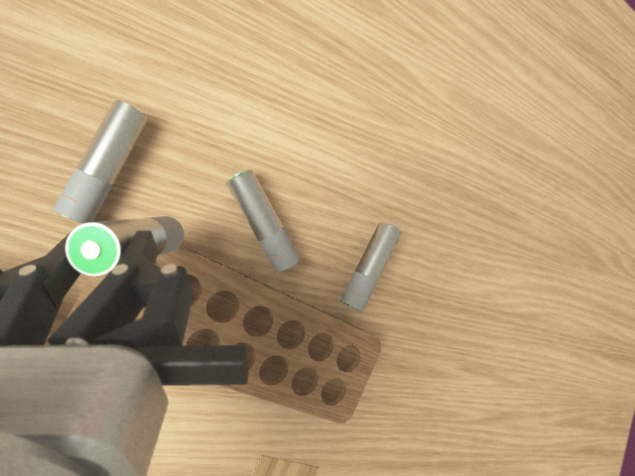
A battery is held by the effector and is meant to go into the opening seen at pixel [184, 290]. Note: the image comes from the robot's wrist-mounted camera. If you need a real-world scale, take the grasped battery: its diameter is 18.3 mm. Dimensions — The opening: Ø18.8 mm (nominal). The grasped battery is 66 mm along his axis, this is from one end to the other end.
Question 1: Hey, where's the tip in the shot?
(166, 234)
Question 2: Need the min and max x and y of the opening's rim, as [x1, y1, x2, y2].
[165, 273, 201, 307]
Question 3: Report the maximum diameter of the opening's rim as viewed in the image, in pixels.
37 px
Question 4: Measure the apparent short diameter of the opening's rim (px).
33 px
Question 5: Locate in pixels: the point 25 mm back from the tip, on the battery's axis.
(144, 238)
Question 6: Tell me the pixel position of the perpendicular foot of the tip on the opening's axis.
(186, 294)
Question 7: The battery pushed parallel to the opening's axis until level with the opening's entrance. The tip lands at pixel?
(165, 232)
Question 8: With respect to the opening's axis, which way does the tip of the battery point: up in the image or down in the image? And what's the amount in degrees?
Up, 0.5°
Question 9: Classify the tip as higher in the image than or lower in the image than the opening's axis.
Higher
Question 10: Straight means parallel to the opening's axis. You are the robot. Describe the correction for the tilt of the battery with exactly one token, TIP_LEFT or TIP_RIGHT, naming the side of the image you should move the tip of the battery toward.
TIP_LEFT
